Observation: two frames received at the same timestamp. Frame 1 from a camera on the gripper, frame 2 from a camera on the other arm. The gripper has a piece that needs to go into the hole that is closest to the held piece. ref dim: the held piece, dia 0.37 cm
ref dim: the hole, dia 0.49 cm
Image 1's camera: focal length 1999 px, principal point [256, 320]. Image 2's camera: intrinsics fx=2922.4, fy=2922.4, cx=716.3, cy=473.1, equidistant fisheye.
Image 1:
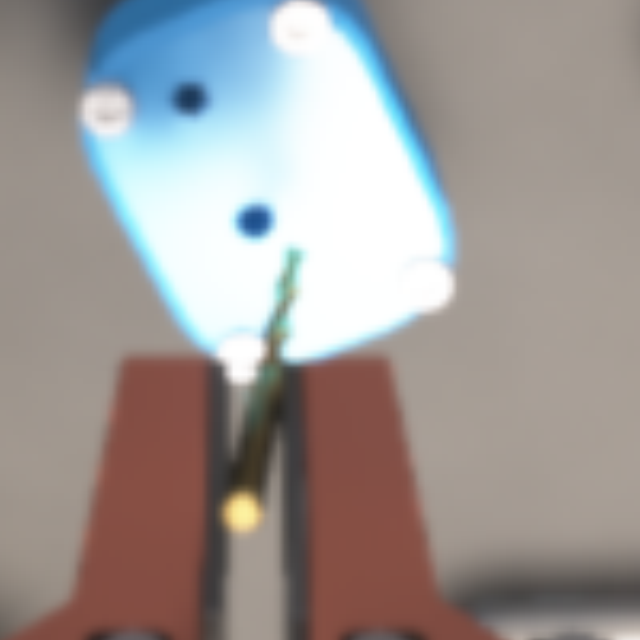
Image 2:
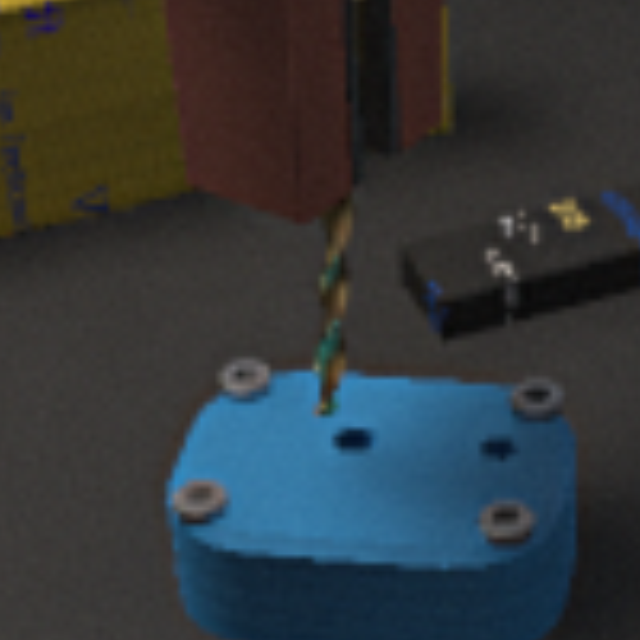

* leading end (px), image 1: [297, 251]
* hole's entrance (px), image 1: [254, 222]
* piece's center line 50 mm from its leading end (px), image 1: [245, 492]
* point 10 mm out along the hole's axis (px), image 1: [255, 264]
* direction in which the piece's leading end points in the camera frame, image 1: [0.11, -0.47, 0.88]
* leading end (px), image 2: [326, 411]
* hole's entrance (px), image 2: [355, 438]
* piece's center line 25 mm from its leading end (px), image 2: [336, 221]
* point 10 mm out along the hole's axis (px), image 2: [349, 369]
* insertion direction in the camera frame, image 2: [-0.01, 0.79, 0.61]
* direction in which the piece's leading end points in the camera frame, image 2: [-0.11, 0.83, 0.54]
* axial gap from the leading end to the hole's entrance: 7.0 mm
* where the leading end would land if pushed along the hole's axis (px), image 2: [330, 459]
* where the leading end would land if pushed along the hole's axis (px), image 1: [295, 222]

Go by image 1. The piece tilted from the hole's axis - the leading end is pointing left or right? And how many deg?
right, 7.1°

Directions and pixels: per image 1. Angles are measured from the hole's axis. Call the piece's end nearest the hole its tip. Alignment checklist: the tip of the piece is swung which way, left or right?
right

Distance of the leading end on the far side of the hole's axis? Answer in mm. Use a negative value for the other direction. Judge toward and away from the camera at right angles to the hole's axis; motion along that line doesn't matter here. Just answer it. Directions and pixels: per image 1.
0.3

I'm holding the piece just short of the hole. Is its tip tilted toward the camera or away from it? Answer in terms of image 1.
Away from the camera.

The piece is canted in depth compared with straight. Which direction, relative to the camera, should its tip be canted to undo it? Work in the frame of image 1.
Toward the camera

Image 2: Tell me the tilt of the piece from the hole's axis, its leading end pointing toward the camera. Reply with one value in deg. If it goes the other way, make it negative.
4.0
